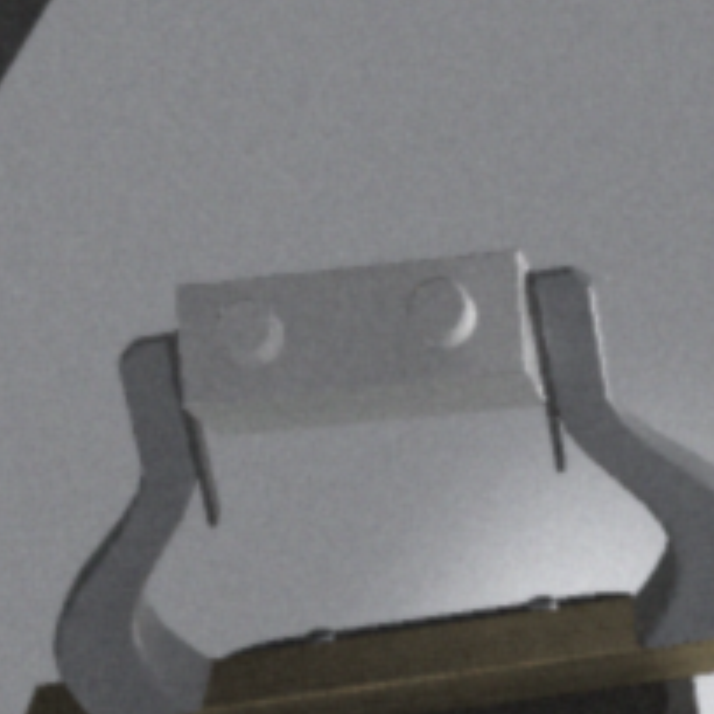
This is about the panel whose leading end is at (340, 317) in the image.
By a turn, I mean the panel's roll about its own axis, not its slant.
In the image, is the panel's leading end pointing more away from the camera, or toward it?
Toward
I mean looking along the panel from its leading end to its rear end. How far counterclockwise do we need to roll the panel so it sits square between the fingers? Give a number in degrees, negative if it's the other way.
4.0
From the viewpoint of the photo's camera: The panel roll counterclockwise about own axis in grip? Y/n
No
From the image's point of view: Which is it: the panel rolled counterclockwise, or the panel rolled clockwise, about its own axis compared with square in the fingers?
Clockwise
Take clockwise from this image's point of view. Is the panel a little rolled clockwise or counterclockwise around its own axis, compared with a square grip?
Clockwise
